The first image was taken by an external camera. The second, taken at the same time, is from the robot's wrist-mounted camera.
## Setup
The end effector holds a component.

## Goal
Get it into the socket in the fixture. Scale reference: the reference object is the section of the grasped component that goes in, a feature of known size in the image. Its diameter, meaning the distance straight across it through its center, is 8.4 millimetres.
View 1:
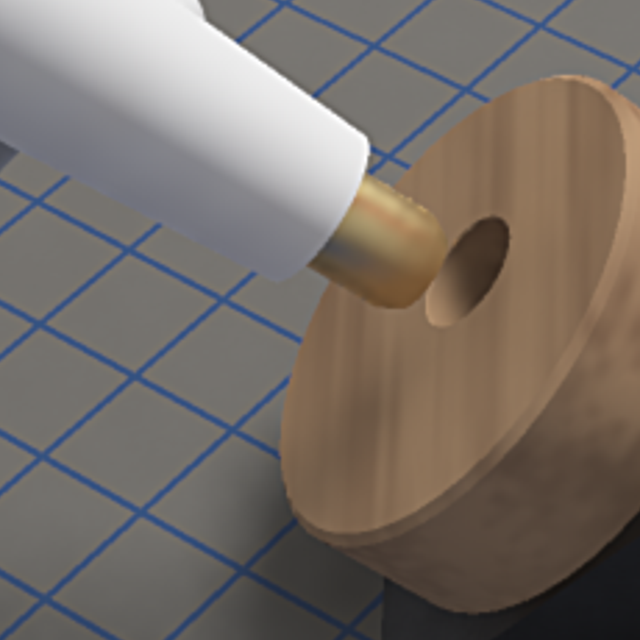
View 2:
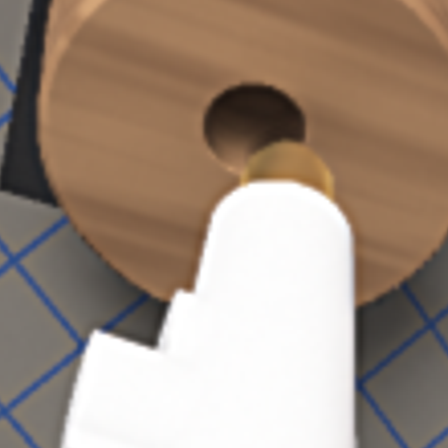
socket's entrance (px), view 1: [467, 271]
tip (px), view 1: [421, 271]
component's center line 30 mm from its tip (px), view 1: [82, 63]
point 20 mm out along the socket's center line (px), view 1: [263, 139]
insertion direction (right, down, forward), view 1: [0.67, 0.46, 0.59]
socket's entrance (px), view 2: [254, 131]
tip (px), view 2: [289, 171]
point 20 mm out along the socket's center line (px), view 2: [258, 271]
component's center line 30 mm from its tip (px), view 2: [263, 409]
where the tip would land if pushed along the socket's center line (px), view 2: [287, 141]
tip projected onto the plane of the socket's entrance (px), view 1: [466, 300]
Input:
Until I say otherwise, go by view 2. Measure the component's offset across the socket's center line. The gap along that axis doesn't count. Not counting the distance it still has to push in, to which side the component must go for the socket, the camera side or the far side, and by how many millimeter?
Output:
To the camera side, 1.1 mm.
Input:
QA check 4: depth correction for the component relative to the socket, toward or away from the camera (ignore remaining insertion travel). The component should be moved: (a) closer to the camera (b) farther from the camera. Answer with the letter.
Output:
a
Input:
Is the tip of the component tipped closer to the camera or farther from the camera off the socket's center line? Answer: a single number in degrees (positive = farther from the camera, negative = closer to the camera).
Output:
-3
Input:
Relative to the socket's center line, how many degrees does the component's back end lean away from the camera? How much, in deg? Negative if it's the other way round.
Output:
+3
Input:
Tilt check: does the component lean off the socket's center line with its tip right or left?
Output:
right
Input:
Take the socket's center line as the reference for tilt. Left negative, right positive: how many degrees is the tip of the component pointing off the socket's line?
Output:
6°
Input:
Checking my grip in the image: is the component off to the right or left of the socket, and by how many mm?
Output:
Right, 3.1 mm
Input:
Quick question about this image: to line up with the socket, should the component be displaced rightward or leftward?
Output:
It should be displaced leftward.
